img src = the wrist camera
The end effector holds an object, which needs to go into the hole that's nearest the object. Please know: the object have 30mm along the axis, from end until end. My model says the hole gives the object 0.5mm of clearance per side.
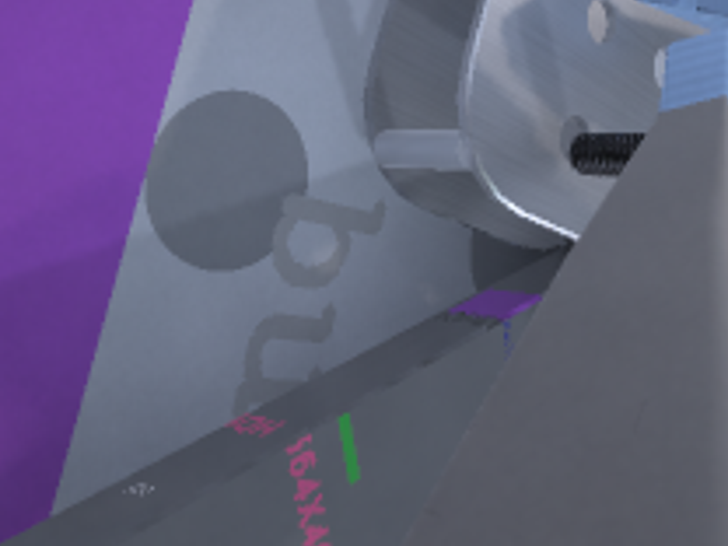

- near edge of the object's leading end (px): (568,153)
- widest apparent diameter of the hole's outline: 50 px
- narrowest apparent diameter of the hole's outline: 31 px
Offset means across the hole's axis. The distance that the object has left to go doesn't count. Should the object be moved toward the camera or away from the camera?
away from the camera
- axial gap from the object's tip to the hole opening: 3 mm
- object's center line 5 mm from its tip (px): (611,154)
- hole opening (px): (575,139)
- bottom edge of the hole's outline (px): (575,164)
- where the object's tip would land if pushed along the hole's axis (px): (564,153)
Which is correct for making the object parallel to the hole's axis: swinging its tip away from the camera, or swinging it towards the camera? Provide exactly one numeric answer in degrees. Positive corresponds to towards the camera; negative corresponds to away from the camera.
-4
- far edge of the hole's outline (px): (590,140)
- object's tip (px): (580,153)
